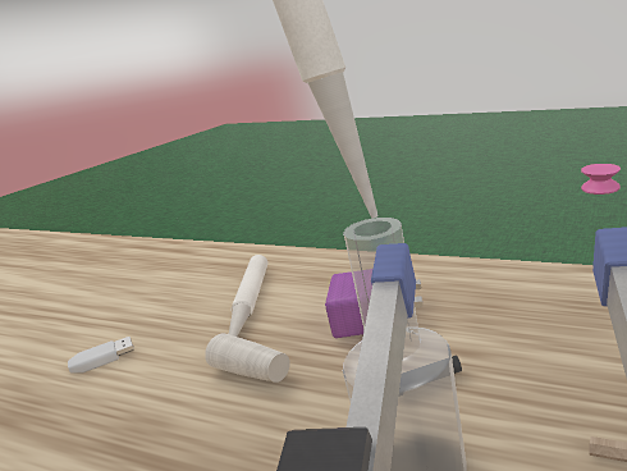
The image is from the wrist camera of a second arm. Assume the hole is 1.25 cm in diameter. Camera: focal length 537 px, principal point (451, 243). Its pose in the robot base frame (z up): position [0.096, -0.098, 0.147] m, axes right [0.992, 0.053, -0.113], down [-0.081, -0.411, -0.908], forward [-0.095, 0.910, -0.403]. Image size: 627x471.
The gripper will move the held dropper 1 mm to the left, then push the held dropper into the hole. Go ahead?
No. Swing the held dropper's rear end 9° to the right and 6° toward the viewer, pivoting on its leading end. Then make that move, and guide it straight in.
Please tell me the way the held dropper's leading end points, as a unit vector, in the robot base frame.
[0.18, -0.07, -0.98]
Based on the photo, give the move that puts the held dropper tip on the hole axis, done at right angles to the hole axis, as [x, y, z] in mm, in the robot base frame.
[-1.5, 0.2, 0.0]
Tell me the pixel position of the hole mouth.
(372, 228)
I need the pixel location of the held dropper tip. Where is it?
(374, 216)
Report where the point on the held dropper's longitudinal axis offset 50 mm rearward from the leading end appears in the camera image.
(319, 59)
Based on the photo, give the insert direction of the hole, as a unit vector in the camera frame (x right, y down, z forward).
[0.11, 0.91, 0.40]
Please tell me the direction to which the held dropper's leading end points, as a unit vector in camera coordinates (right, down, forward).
[0.28, 0.91, 0.32]
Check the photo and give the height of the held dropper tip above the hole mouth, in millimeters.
4 mm
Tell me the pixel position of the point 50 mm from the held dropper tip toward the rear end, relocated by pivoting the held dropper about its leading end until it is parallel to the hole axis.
(344, 53)
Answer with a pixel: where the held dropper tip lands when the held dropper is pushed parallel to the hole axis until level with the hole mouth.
(376, 228)
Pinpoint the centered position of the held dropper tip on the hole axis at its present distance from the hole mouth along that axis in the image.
(370, 217)
